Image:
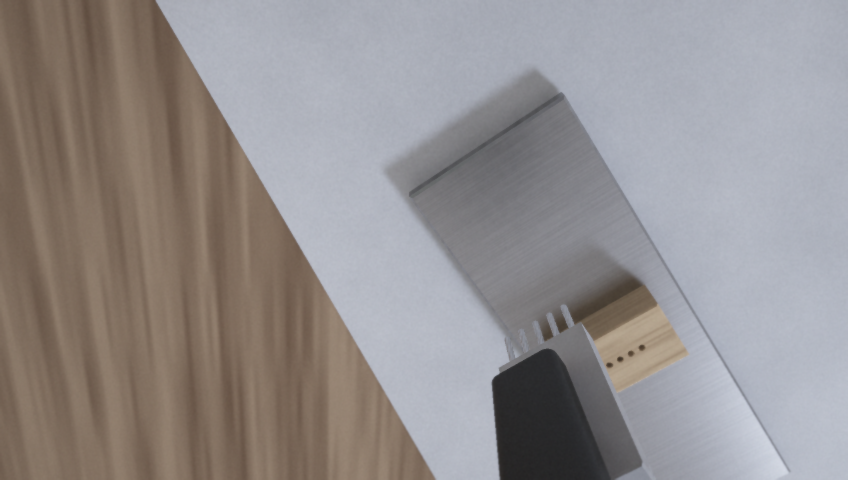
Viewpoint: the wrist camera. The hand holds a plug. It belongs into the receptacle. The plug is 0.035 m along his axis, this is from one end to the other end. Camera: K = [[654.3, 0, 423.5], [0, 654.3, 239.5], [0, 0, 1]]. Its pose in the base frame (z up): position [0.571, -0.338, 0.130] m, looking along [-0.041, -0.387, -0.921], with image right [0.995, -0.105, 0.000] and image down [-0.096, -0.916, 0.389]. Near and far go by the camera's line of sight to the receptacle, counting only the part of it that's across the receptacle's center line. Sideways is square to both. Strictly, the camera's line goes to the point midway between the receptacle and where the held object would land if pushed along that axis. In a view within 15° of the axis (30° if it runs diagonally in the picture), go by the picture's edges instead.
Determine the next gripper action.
Swing the plug's tail end 3° closer to the camera, pivoting on its tip. Shift the plug 11.4 mm right and 32.6 mm farther from the camera. Then slide it straight in.
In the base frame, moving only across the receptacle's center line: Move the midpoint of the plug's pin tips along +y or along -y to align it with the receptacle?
-y
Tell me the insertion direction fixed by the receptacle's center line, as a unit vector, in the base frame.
[0.00, 0.00, -1.00]
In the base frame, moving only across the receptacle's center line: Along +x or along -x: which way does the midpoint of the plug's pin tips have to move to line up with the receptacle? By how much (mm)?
+x, 21.1 mm
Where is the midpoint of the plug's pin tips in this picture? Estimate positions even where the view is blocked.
[535, 323]
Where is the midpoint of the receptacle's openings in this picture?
[620, 359]
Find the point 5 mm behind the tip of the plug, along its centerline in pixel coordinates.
[541, 341]
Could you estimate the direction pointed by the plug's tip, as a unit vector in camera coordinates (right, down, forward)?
[-0.03, -0.44, 0.90]
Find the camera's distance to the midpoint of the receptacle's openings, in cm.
14.6 cm
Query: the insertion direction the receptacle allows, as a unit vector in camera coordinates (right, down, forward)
[0.00, -0.39, 0.92]
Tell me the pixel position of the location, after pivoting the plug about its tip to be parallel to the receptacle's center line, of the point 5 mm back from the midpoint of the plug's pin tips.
[540, 340]
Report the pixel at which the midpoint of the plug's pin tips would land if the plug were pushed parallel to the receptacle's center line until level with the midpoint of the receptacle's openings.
[512, 250]
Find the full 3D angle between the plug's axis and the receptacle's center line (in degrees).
3°
